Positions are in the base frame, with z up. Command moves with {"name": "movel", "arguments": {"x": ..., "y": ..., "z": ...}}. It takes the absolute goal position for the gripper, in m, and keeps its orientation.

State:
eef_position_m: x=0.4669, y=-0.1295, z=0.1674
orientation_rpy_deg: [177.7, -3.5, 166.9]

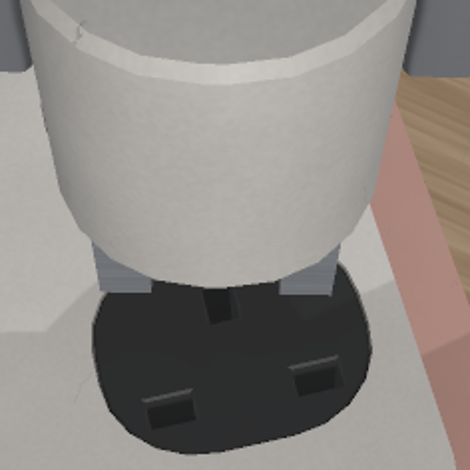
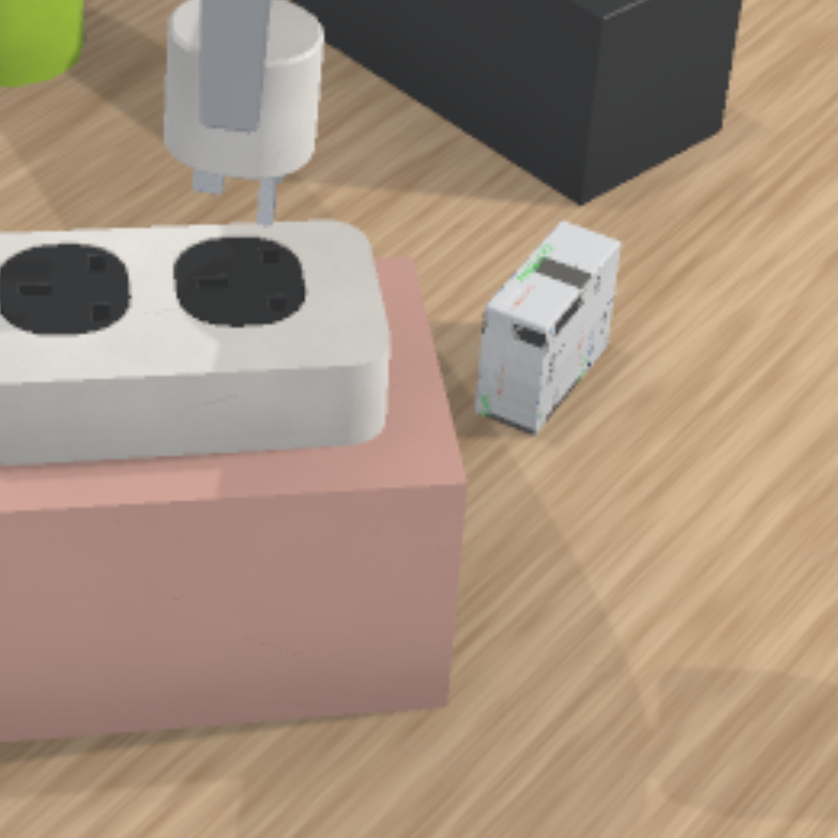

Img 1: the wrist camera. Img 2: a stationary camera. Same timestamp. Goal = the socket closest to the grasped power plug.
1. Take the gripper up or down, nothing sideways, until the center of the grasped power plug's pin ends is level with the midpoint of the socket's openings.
{"name": "movel", "arguments": {"x": 0.4669, "y": -0.1295, "z": 0.1380}}
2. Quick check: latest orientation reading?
[177.7, -3.5, 166.9]
